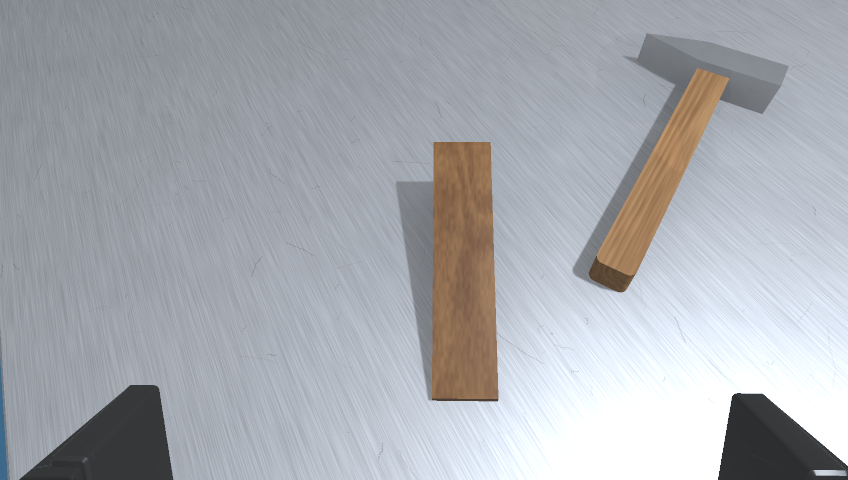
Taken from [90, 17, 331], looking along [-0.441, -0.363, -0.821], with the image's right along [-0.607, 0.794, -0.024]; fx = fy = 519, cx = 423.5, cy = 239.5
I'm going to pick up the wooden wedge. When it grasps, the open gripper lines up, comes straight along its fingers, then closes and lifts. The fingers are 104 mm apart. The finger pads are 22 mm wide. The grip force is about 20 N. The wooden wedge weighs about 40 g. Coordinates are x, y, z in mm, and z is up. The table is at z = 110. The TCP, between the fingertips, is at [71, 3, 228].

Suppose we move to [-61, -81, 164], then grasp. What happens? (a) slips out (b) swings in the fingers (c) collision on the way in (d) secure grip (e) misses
e

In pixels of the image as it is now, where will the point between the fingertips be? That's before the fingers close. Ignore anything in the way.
[462, 125]

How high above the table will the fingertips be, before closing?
54 mm

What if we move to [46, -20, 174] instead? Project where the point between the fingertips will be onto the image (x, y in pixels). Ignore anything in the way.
[428, 374]

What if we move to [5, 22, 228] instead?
[673, 259]

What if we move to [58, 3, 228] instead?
[477, 392]

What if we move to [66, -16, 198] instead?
[390, 413]

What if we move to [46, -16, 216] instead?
[437, 323]

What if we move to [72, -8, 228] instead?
[389, 412]
